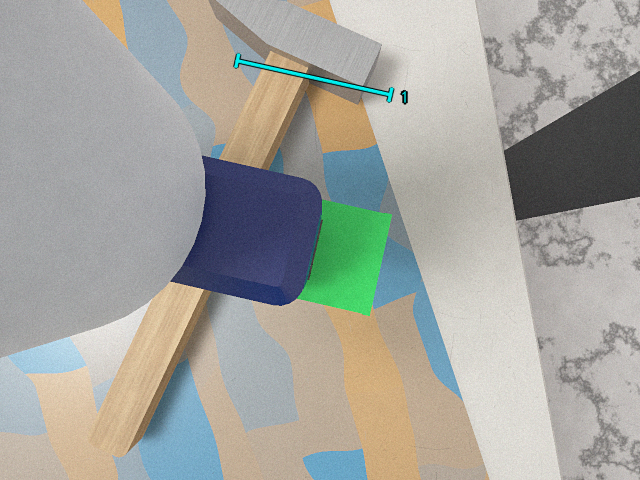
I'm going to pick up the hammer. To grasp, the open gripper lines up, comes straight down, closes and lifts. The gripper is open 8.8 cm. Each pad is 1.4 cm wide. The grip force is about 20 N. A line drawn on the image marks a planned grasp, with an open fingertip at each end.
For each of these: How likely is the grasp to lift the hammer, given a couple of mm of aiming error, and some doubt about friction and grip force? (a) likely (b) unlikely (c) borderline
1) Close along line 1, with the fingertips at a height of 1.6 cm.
a
